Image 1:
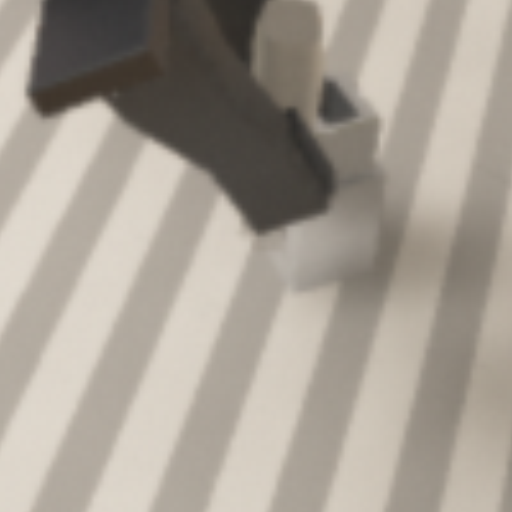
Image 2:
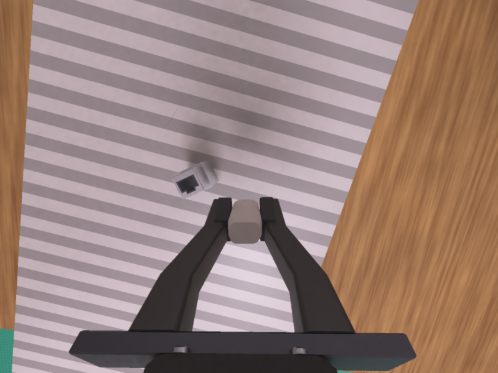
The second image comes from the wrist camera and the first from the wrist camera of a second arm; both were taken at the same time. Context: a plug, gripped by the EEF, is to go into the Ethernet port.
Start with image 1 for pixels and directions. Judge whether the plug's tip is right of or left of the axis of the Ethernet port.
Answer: left
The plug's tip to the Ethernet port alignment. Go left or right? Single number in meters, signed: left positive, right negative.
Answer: -0.0106
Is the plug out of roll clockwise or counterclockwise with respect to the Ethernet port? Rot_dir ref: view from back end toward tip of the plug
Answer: clockwise
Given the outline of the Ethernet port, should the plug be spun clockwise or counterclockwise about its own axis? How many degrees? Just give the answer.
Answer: 24° counterclockwise
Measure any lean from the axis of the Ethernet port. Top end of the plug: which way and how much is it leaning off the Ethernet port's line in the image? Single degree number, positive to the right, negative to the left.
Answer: 2°
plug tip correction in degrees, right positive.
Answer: 2
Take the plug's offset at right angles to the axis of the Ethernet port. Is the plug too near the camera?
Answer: Yes
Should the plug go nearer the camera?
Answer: No
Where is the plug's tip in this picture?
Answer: (266, 230)
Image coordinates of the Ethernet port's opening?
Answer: (329, 102)
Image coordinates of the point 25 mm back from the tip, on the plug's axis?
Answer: (277, 139)
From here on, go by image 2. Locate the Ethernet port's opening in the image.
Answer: (187, 183)
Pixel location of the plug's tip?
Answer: (246, 203)
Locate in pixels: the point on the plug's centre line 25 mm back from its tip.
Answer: (245, 214)
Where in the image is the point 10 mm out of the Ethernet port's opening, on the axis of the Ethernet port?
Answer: (182, 186)
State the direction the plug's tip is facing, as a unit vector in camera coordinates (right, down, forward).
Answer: [0.00, -0.15, 0.99]
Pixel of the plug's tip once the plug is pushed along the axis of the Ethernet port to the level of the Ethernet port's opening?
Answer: (246, 203)
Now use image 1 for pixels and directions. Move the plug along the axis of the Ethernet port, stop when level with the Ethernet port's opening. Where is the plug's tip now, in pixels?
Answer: (265, 235)
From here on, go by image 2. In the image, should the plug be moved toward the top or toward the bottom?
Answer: Top
